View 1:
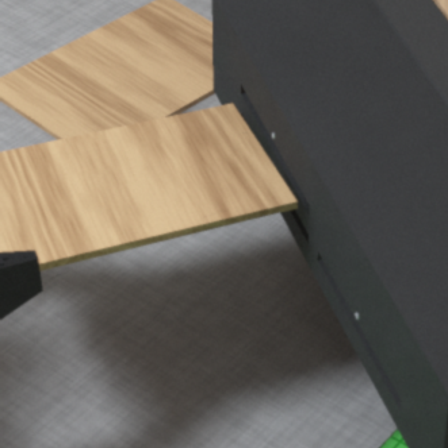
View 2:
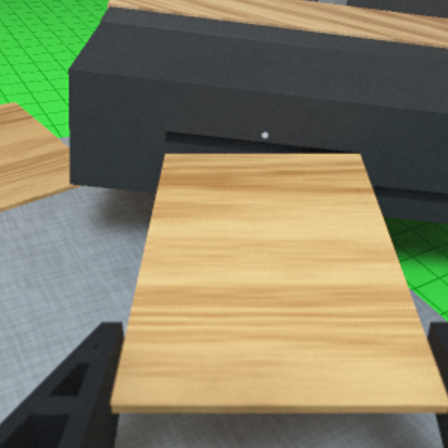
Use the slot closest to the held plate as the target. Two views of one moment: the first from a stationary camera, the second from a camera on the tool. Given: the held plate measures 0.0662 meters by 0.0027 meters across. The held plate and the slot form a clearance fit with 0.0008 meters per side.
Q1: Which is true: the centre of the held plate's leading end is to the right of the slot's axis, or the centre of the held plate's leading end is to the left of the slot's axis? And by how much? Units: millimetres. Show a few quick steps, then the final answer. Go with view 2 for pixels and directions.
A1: Leading end at (262, 156), slot at (262, 147)
Gap along the axis ≈ 3.3 mm
Pushed straight in, it lands at (262, 151)
Its miss has a component of 1.3 px left
Scale that way ≈ 2.89 px/mm
Offset = 1.3 / 2.89 = 0.4 mm
Answer: 0.4 mm left
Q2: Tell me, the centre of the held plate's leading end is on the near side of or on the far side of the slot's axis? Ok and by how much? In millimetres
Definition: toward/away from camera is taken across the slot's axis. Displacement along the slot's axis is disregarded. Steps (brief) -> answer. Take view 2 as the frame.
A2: View 2: leading end at (262, 156), slot at (262, 147)
View 1: leading end at (264, 153), slot at (273, 146)
Let g be the gap along the axis, d the offset away from view 2's camera, and s the offset to the right in view 2
s ≈ -0.4 mm
In view 2 it looks 3.2 mm out along the axis: 0.48 g + 0.88 d = 3.2
In view 1 it looks 3.5 mm out along the axis: 0.96 g + 0.13 d - 0.23 s = 3.5
Solving: g = 3.3 mm, d = 1.8 mm
Answer: 1.8 mm to the far side
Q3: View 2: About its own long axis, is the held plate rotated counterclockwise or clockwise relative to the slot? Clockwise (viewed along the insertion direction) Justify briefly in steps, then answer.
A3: Across its leading end, its midline runs from (166, 156) to (358, 156)
Matched to the slot, that would run from (166, 145) to (356, 167)
So it's rolled about 7° counterclockwise
Answer: Counterclockwise
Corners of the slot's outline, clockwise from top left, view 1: (241, 84), (309, 205), (309, 214), (241, 93)
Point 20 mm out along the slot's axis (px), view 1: (215, 159)
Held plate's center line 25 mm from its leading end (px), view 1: (191, 169)
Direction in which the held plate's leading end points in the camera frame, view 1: [0.89, -0.20, 0.42]
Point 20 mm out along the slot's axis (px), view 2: (265, 177)
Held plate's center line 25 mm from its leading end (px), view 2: (265, 198)
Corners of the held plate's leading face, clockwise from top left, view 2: (166, 153), (359, 153), (358, 160), (166, 160)
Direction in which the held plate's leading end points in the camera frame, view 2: [0.00, -0.49, 0.87]
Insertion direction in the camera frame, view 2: [-0.01, -0.48, 0.87]
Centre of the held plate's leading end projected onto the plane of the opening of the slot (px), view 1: (273, 151)
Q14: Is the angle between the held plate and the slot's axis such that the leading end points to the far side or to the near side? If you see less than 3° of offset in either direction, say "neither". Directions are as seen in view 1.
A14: neither
